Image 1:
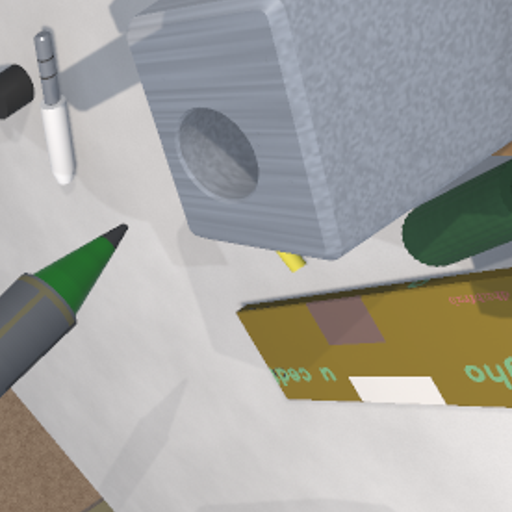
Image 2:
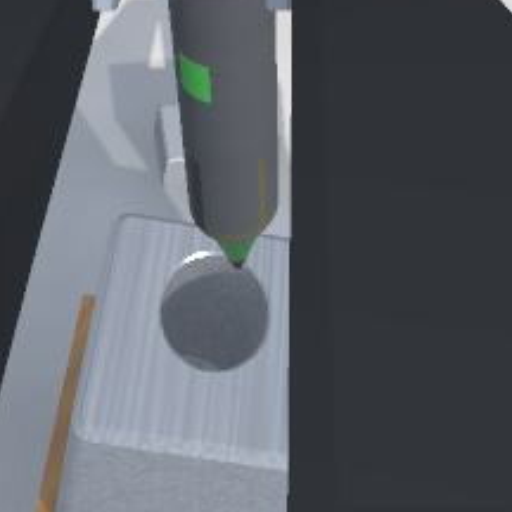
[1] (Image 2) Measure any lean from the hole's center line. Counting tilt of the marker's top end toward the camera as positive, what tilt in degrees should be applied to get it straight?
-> -3°
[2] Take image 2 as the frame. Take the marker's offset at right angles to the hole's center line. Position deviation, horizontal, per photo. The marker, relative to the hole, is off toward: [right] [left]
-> Right
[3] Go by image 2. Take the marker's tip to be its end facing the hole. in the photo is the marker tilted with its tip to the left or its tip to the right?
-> right
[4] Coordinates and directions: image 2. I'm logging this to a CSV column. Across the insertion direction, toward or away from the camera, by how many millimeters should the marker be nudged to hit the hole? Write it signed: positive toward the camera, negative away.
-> -4.4
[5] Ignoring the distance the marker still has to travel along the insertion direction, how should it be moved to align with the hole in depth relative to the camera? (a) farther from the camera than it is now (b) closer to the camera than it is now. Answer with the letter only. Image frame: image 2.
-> a
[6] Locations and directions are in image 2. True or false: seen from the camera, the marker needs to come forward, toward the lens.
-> False
